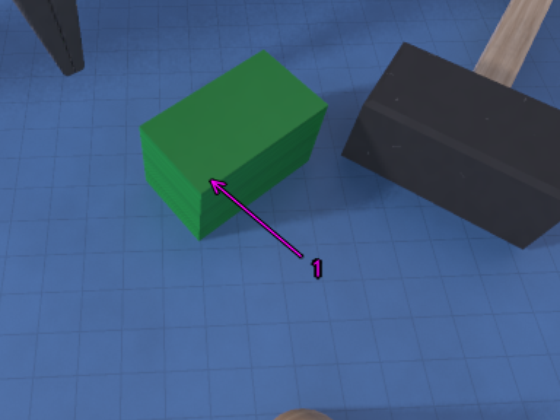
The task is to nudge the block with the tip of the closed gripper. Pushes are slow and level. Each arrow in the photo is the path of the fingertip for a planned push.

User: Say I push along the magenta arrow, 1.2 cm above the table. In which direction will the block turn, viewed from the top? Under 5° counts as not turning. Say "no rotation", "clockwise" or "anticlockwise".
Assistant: clockwise
